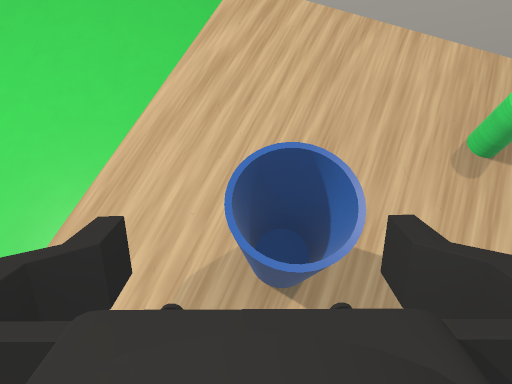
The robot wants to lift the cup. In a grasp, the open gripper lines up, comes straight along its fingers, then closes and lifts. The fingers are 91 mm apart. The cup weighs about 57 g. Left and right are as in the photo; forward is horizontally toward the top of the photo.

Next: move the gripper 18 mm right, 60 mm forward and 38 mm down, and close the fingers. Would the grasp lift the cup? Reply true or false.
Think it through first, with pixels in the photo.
Open fingertips: (205, 155) and (376, 154)
Their height above the table: 89 mm
Way in: clear.
The fingers overlap it by 26 mm from their tips.
Width at the pads: 61 mm
Once gripped, the pads press on it about 10° from head-on.
Weight: about 57 g
Center of mass: (286, 235)
The pads can hold that.
Answer: true

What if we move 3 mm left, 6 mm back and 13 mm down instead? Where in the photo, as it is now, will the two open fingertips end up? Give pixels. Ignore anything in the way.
(129, 269) and (367, 268)

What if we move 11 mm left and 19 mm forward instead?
(106, 198) and (346, 196)

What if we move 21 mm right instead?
(188, 245) and (444, 244)

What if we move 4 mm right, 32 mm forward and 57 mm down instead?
(179, 218) and (346, 217)

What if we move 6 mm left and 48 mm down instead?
(150, 273) and (338, 272)

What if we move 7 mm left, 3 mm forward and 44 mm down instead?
(145, 266) and (336, 265)

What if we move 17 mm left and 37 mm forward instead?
(100, 157) and (326, 155)
